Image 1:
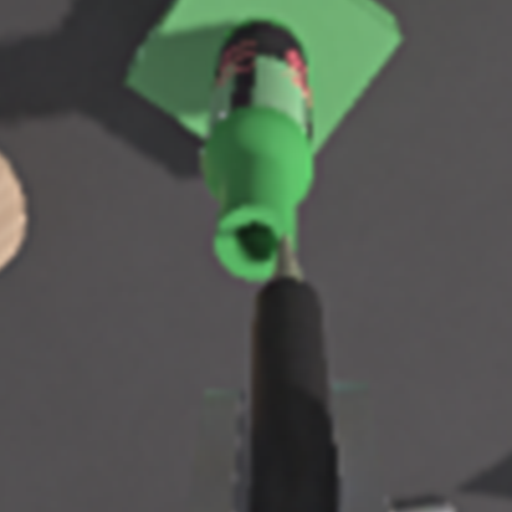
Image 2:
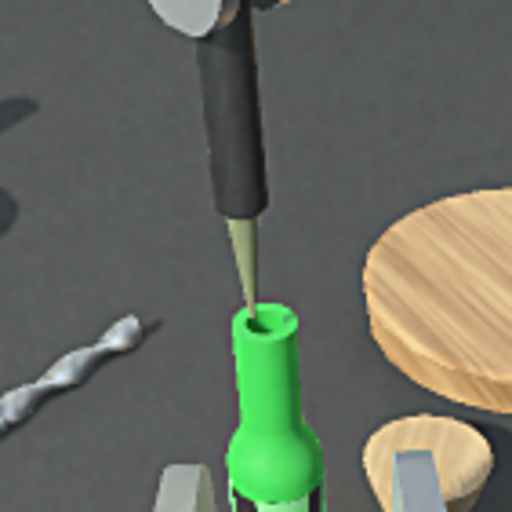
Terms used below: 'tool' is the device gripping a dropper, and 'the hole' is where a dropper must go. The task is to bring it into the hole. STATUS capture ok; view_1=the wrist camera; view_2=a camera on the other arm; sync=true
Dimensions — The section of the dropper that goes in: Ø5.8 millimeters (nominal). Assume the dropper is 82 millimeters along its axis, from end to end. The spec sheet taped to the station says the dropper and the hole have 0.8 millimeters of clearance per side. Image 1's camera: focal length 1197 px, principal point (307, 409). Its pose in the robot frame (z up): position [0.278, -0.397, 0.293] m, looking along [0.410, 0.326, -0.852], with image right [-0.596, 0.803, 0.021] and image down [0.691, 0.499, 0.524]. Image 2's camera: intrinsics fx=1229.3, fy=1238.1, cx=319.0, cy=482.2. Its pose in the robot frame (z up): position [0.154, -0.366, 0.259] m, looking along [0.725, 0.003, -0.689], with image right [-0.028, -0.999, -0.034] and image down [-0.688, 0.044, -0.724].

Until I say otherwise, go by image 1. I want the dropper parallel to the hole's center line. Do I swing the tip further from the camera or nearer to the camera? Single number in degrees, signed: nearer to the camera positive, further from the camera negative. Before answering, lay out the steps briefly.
Tip at (284, 237)
50 mm back along its center line: (291, 417)
If it were straight, that would be at (286, 413)
The difference has a component of 3.8 px further from the camera
At about 7.48 px/mm, that's 3.8 / 7.48 = 0.5 mm
Its rear end leans asin(0.5 / 50) = 1° that way, so its tip points nearer to the camera
Final answer: -1

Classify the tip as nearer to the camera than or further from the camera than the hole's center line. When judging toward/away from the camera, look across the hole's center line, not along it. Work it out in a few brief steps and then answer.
Image 1: tip at (284, 237), hole at (255, 243)
Image 2: tip at (253, 316), hole at (264, 322)
Let g be the gap along the axis, d the offset away from image 1's camera, and s the offset to the right in image 1
s ≈ 4.4 mm
In image 1 it looks -1.1 mm out along the axis: 0.4 g + 0.92 d - 0.03 s = -1.1
In image 2 it looks 1.3 mm out along the axis: 0.81 g + 0.5 d - 0.31 s = 1.3
Solving: g = 5.4 mm, d = -3.4 mm
Final answer: nearer

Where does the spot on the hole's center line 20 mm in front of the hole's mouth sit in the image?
(252, 301)

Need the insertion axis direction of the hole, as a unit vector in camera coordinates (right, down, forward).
[-0.02, -0.52, 0.85]

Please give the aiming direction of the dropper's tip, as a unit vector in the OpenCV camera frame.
[-0.03, -0.53, 0.85]

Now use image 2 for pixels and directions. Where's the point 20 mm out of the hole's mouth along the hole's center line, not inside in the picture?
(257, 229)

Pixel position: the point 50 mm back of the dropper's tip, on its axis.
(225, 46)

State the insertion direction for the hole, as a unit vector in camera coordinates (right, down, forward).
[0.03, 0.72, 0.69]

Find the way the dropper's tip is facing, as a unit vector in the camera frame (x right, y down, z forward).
[0.05, 0.72, 0.69]

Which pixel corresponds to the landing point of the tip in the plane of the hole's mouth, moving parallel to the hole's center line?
(255, 340)

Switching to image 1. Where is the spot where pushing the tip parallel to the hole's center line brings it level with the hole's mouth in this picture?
(284, 223)
